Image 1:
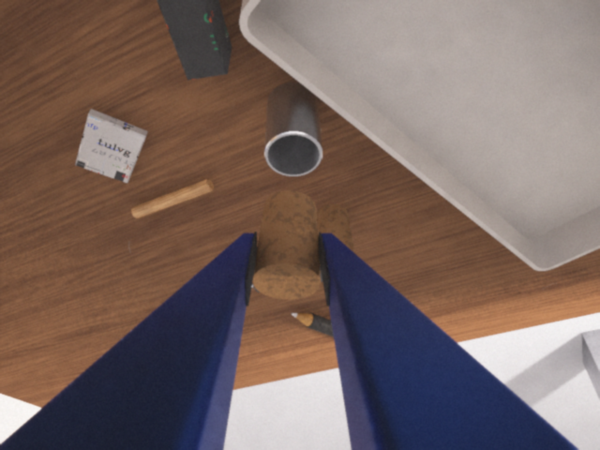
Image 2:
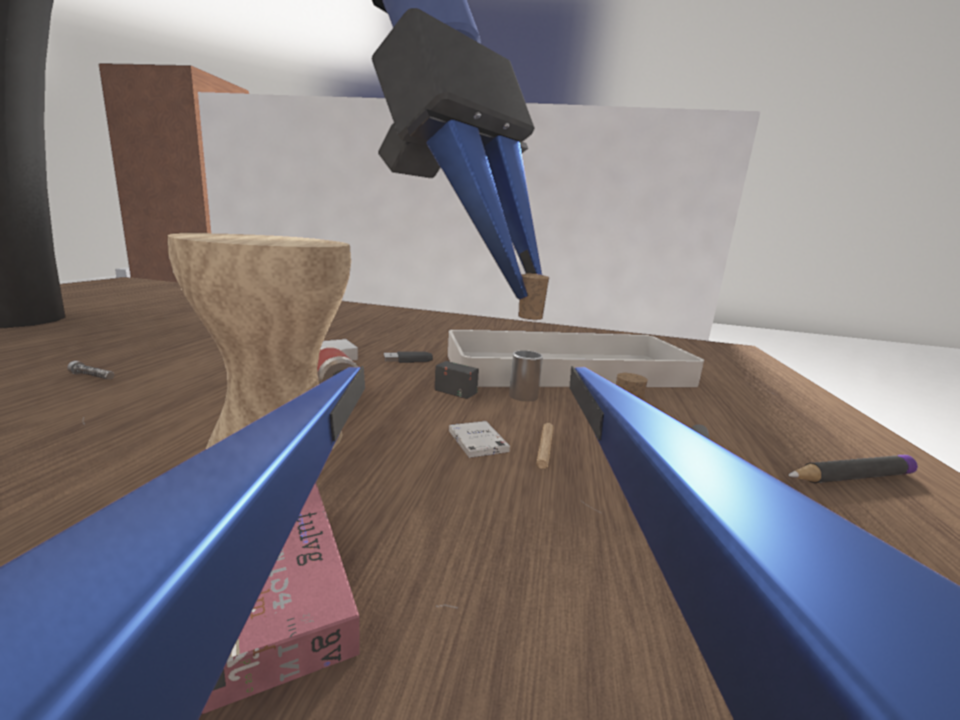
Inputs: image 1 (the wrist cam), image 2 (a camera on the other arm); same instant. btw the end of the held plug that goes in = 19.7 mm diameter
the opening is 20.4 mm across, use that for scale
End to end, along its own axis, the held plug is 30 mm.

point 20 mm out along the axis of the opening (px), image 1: (293, 192)
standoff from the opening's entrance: 28.7 mm
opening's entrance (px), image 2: (528, 354)

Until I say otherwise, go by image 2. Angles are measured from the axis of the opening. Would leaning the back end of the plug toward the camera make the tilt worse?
Yes

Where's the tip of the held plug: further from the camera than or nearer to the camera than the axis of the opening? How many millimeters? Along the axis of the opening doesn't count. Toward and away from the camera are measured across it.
nearer, 1.0 mm
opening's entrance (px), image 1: (293, 155)
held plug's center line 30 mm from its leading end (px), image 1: (286, 282)
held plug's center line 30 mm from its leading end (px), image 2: (534, 276)
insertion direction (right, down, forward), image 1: [-0.02, -0.76, 0.65]
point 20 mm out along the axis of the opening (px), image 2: (530, 328)
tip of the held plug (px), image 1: (290, 208)
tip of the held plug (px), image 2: (530, 317)
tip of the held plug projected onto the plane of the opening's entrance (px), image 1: (289, 154)
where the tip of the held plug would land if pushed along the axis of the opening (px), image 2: (526, 354)
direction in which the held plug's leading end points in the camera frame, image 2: [-0.07, 0.94, 0.33]

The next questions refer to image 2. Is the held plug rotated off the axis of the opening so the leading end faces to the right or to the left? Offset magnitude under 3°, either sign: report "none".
none

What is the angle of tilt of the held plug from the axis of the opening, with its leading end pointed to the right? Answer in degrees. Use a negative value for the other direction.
0

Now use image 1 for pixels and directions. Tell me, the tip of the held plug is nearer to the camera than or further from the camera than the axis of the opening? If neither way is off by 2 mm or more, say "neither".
neither
